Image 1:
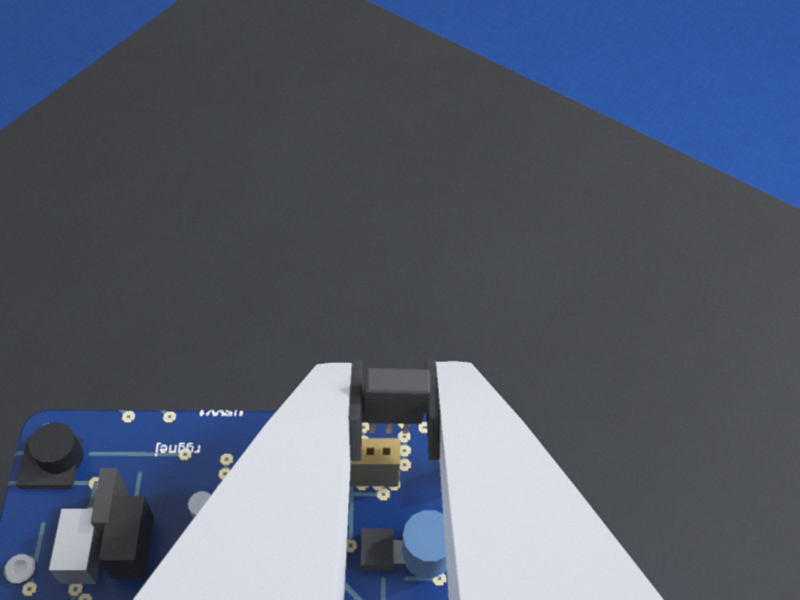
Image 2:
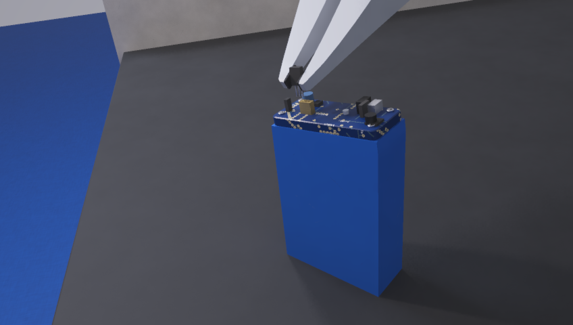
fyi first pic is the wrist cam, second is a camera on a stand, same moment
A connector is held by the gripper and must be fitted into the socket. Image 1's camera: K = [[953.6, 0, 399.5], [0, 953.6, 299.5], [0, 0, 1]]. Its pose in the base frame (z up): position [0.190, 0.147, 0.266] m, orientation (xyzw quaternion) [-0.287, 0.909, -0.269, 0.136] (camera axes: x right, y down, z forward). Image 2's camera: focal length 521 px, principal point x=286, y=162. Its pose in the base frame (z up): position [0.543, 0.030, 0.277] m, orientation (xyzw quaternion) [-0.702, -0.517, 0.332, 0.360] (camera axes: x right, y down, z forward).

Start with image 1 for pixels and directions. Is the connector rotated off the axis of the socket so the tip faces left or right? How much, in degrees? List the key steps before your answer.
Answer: Tip at x=388, y=431
10 mm back along its center line: x=393, y=406
If it were straight, that would be at x=389, y=399
The difference has a component of 3.7 px right
At about 6.97 px/mm, that's 3.7 / 6.97 = 0.5 mm
Its tail end leans asin(0.5 / 10) = 3° that way, so its tip points left
Final answer: Left, 3°

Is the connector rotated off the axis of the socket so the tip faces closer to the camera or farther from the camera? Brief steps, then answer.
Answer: If it were straight, the connector would be seen about 27° from end-on
It's seen about 21° from end-on
Its tail end leans 27 - 21 = 6° closer to the camera, so its tip points farther from the camera
Final answer: Farther

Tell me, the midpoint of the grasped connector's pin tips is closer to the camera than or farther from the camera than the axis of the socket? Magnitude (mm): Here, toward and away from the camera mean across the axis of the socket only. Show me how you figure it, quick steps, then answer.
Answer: Image 1: tip at x=388, y=431, socket at x=370, y=451
Image 2: tip at x=300, y=96, socket at x=305, y=101
Let g be the gap along the axis, d the offset away from image 1's camera, and s the offset to the right in image 1
s ≈ 2.8 mm
In image 1 it looks 3.0 mm out along the axis: 0.44 g + 0.9 d - 0.02 s = 3.0
In image 2 it looks 3.7 mm out along the axis: 0.94 g - 0.26 d + 0.23 s = 3.7
Solving: g = 3.7 mm, d = 1.6 mm
Final answer: Farther, 1.6 mm

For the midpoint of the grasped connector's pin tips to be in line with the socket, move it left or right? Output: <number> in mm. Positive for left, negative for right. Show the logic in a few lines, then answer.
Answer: Tip at x=388, y=431, socket at x=370, y=451
Gap along the axis ≈ 3.7 mm
Pushed straight in, it lands at x=388, y=442
Its miss has a component of 17.9 px right
Scale that way ≈ 6.45 px/mm
Offset = 17.9 / 6.45 = 2.8 mm
Final answer: 2.8

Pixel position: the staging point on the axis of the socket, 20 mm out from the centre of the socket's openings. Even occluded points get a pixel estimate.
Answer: x=370, y=386

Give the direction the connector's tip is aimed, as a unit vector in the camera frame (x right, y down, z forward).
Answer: [-0.08, 0.47, 0.88]

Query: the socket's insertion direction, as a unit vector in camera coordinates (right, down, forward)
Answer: [-0.03, 0.57, 0.82]

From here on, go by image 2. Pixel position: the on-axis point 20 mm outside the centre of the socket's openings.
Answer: x=300, y=71

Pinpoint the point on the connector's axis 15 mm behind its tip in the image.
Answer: x=296, y=73

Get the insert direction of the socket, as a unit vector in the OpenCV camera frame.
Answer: [0.19, 0.87, 0.45]

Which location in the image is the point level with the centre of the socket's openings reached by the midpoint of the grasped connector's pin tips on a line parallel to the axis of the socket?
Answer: x=301, y=101

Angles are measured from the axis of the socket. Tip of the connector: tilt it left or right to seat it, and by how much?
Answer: Right by 2°
